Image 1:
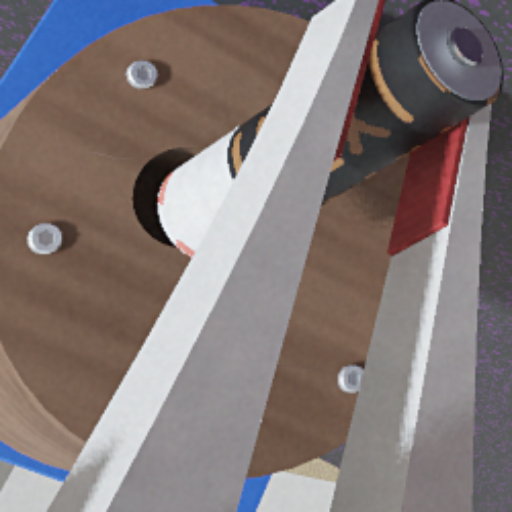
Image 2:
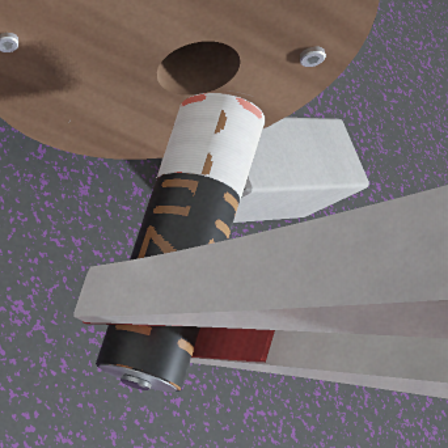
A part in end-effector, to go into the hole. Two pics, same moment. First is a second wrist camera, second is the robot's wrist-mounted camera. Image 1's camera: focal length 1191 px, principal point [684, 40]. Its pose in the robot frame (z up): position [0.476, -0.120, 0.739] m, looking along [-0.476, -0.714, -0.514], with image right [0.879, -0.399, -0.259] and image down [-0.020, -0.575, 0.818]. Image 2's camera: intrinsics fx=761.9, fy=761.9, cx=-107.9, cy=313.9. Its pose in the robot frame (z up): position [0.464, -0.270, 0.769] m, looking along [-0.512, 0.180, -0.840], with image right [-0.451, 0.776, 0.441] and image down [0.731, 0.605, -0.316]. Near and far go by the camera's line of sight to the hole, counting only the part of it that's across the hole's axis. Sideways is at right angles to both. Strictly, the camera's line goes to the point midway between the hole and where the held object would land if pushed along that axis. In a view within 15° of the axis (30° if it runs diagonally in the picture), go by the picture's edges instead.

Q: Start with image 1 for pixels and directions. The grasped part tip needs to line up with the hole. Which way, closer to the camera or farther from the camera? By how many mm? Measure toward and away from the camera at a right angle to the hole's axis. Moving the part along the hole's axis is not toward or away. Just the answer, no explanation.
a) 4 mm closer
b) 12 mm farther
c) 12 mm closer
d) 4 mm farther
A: d
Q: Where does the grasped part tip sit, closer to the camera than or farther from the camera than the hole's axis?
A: closer
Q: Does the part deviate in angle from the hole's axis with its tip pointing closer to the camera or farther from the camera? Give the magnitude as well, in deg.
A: closer, 20 degrees
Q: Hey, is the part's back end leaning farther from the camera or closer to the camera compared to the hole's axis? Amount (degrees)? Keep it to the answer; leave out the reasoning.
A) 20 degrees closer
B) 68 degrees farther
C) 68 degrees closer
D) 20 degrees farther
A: D
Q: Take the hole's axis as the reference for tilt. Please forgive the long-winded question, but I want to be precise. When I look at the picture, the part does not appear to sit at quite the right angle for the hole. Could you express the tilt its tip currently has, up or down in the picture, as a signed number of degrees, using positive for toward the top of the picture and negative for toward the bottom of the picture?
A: -7°
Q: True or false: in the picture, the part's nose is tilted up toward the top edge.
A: False
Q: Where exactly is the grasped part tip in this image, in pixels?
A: [205, 214]
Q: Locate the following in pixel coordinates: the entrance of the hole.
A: [186, 197]
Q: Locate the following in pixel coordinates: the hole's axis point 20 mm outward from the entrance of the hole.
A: [237, 173]
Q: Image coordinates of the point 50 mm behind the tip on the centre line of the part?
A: [461, 49]
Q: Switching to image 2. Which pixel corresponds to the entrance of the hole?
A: [197, 69]
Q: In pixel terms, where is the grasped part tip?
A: [221, 112]
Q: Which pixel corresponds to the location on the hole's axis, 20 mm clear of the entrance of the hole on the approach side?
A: [204, 157]
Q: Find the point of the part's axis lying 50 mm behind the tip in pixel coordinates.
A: [136, 378]
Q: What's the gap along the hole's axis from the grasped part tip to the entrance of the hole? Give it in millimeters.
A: 14 mm
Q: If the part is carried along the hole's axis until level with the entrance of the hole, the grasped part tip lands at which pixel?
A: [216, 53]
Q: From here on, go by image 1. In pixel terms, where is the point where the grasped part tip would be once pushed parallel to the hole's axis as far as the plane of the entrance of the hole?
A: [172, 228]
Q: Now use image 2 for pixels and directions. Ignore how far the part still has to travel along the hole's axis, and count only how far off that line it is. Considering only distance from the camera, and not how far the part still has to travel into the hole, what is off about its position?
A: It is too close to the camera
